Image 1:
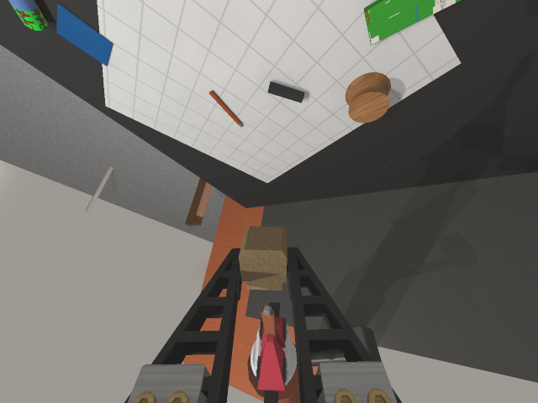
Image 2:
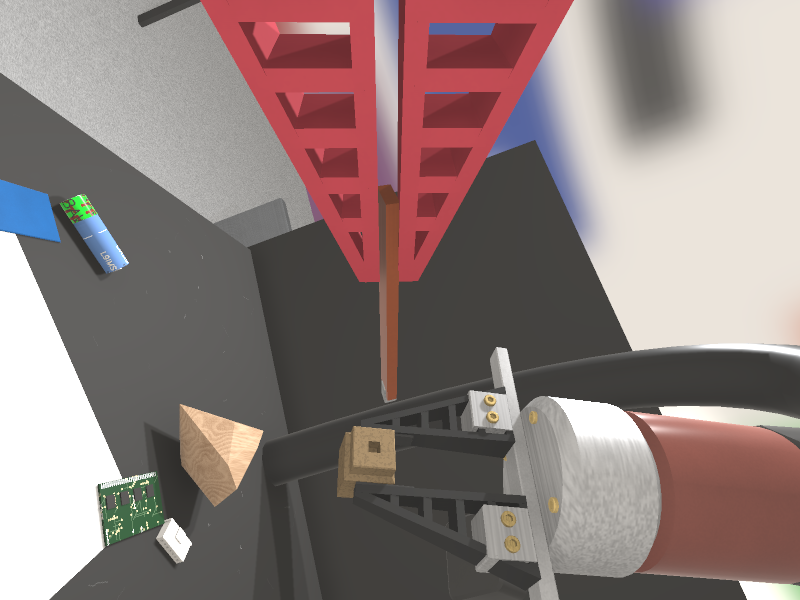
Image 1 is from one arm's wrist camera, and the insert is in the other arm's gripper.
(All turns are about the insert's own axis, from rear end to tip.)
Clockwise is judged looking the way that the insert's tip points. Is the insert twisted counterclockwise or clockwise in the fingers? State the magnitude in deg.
14° counterclockwise
